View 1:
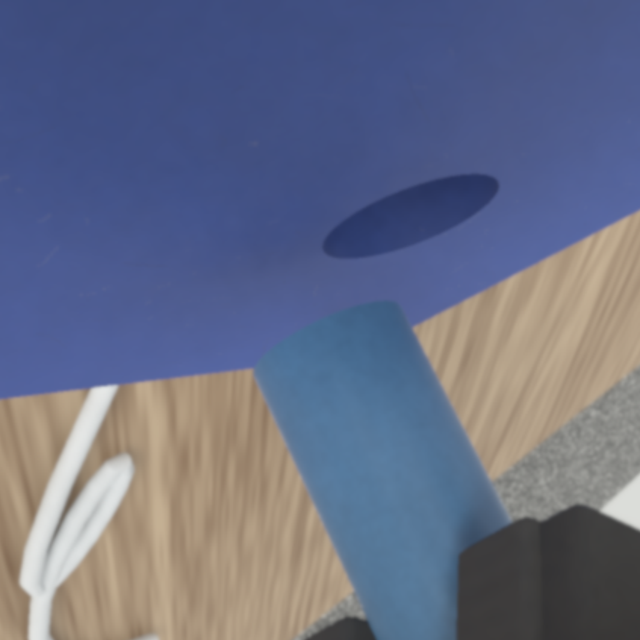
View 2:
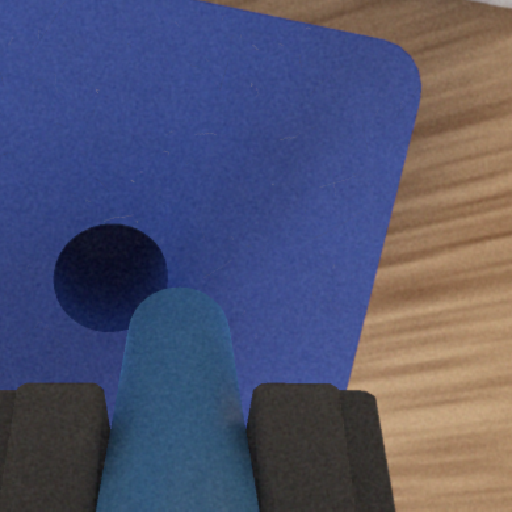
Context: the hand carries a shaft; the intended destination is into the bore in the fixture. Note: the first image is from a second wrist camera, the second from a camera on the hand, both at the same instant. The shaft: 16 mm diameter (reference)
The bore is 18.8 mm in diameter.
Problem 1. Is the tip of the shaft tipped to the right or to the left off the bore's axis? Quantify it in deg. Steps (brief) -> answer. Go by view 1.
Tip at (329,342)
20 mm back along its center line: (418,523)
If it were straight, that would be at (400,532)
The difference has a component of 21.3 px to the right
At about 10.53 px/mm, that's 21.3 / 10.53 = 2.0 mm
Its rear end leans asin(2.0 / 20) = 6° that way, so its tip points to the left
Final answer: 6° left
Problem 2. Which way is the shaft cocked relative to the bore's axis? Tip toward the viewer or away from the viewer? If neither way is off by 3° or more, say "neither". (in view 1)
Away
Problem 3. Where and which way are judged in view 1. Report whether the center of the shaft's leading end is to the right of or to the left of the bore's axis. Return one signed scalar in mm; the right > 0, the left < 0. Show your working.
Tip at (329,342), bore at (412,218)
Gap along the axis ≈ 8.4 mm
Pushed straight in, it lands at (300,265)
Its miss has a component of 120.7 px to the left
Scale that way ≈ 9.99 px/mm
Offset = 120.7 / 9.99 = 12.1 mm
Final answer: -12.1
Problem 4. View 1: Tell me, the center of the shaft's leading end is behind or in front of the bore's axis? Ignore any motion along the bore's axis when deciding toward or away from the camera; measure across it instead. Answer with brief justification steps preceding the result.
View 1: tip at (329,342), bore at (412,218)
View 2: tip at (179,335), bore at (111,278)
Let g be the gap along the axis, d the offset away from view 1's camera, and s the offset to the right in view 1
s ≈ -12.1 mm
In view 1 it looks 8.4 mm out along the axis: 0.96 g + 0.29 d + 0.02 s = 8.4
In view 2 it looks 9.5 mm across the axis (right is positive): 0.76 d - 0.65 s = 9.5
Solving: g = 8.4 mm, d = 2.2 mm
Final answer: Behind
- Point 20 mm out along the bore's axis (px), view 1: (485,404)
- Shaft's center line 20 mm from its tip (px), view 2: (178,396)
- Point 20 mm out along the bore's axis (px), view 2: (117,326)
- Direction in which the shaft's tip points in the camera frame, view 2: [-0.02, -0.22, 0.98]
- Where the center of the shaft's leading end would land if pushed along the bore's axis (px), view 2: (172,314)
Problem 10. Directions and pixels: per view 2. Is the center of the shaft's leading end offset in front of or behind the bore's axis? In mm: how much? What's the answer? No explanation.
8.8 mm behind
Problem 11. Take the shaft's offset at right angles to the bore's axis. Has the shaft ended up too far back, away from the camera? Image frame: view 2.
Yes
